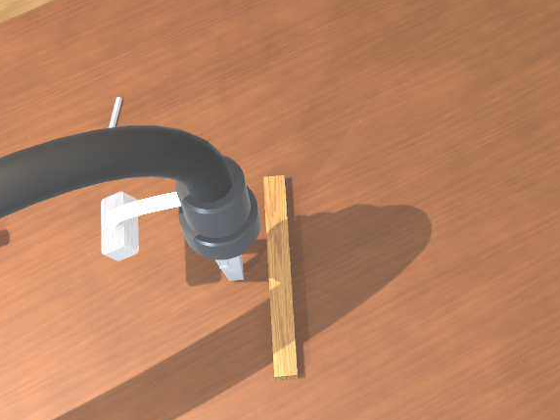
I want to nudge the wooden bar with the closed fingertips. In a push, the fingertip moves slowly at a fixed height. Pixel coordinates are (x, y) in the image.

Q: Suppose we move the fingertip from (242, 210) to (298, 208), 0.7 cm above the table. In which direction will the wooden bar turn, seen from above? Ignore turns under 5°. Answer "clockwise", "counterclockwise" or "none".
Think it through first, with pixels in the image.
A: In the image, it goes mostly right.
The center of mass is at (280, 274).
The push's line passes above the center of mass.
Pushing right, above the center of mass, turns it clockwise.
Answer: clockwise
